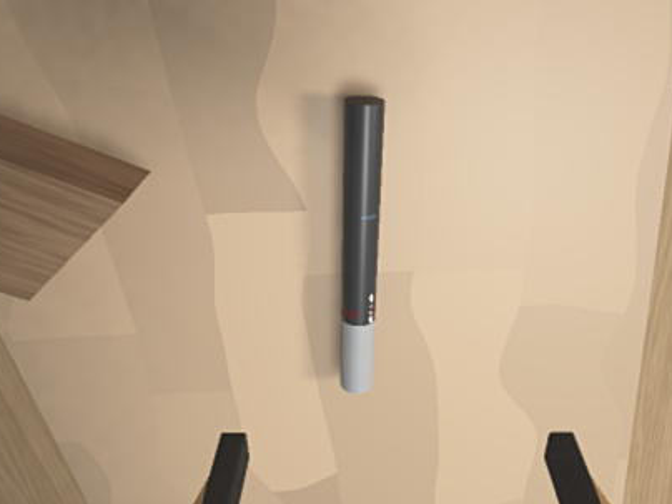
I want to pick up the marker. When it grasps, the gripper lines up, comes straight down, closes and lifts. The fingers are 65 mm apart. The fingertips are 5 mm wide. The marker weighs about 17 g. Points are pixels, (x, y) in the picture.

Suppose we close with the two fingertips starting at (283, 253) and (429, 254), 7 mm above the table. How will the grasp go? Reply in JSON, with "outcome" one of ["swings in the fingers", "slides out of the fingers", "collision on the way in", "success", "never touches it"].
{"outcome": "success"}
